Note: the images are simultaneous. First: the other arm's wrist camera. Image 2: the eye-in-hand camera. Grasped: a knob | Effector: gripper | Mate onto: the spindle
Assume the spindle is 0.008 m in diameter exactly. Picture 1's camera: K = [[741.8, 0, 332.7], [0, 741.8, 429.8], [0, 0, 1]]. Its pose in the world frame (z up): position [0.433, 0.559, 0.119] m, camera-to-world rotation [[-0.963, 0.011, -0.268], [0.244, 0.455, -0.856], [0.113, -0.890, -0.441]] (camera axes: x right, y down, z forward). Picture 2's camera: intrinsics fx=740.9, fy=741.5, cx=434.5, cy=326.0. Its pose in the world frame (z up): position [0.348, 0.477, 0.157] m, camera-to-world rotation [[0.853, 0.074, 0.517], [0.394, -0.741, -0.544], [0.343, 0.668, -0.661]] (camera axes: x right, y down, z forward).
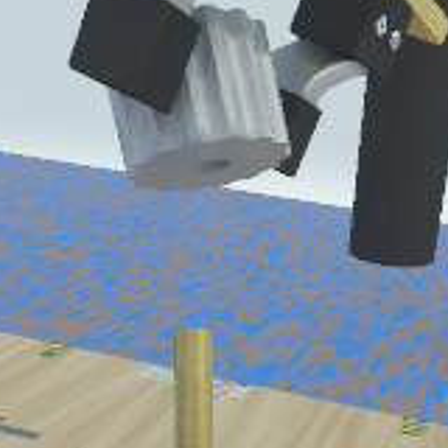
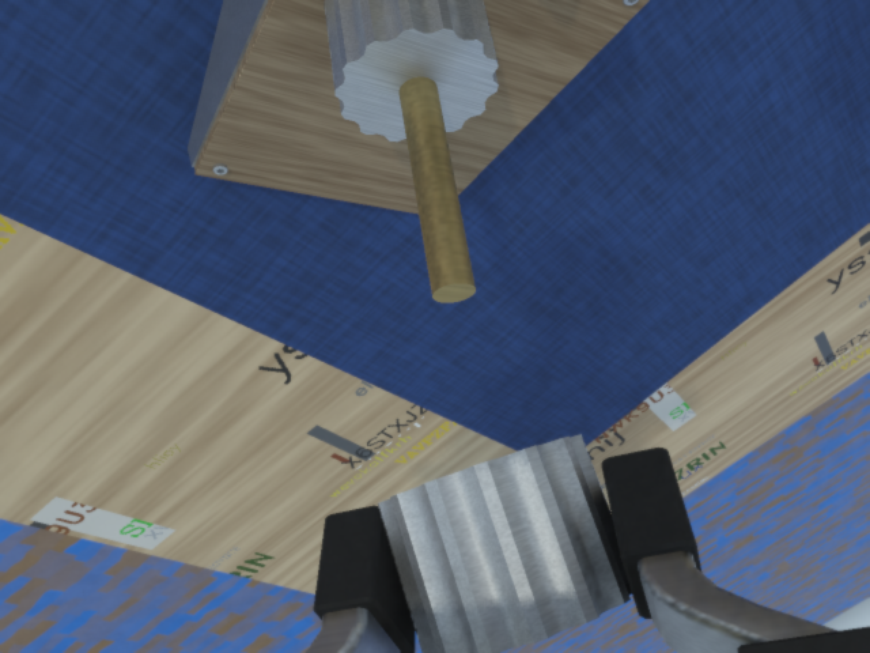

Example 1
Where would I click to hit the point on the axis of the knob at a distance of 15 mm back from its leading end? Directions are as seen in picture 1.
(194, 92)
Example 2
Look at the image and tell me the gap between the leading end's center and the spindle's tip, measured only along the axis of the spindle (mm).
33.2
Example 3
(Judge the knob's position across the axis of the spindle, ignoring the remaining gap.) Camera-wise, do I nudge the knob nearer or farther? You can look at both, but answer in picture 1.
farther
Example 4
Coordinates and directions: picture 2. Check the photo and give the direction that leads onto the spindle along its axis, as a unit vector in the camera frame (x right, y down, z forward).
[-0.15, -0.91, 0.38]
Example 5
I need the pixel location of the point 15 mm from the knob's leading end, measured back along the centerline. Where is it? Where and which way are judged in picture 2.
(511, 564)
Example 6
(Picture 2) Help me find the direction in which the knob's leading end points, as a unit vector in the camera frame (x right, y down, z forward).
[-0.31, -0.92, 0.25]
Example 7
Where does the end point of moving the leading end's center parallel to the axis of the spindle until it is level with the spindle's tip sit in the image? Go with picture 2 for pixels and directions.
(447, 283)
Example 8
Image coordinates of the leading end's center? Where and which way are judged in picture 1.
(210, 166)
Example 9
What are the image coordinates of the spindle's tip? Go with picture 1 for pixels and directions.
(193, 330)
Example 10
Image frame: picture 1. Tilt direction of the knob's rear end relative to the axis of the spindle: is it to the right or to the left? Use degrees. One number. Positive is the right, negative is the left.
-12
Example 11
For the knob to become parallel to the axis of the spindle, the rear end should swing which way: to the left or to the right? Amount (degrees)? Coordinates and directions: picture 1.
12 degrees right
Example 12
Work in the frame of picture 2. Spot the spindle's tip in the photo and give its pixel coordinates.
(454, 293)
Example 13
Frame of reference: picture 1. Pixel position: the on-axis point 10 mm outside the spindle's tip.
(193, 282)
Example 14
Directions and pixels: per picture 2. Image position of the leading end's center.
(479, 470)
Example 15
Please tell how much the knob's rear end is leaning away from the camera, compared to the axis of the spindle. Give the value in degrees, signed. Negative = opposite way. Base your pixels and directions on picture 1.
0
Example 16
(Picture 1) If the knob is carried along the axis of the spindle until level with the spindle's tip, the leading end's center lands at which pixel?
(211, 329)
